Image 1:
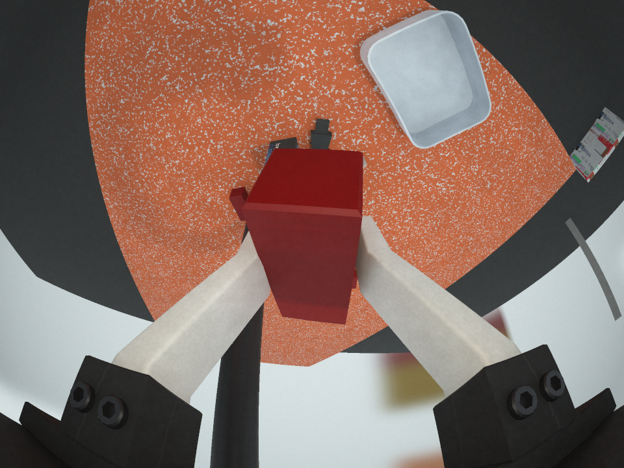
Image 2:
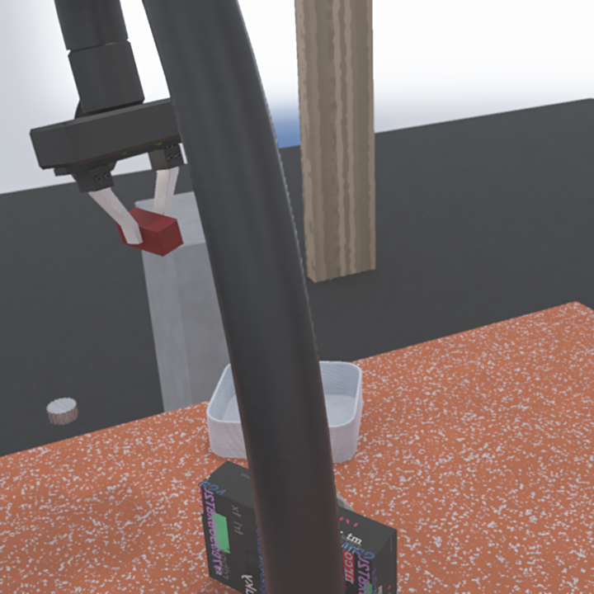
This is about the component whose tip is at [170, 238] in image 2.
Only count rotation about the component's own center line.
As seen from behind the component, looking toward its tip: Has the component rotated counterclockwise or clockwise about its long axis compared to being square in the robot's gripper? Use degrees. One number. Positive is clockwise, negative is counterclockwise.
10
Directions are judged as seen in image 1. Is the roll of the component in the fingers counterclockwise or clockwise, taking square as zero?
clockwise
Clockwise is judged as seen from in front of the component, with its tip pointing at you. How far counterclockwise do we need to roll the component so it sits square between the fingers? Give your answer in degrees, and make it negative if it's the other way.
-10
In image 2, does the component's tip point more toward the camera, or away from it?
toward
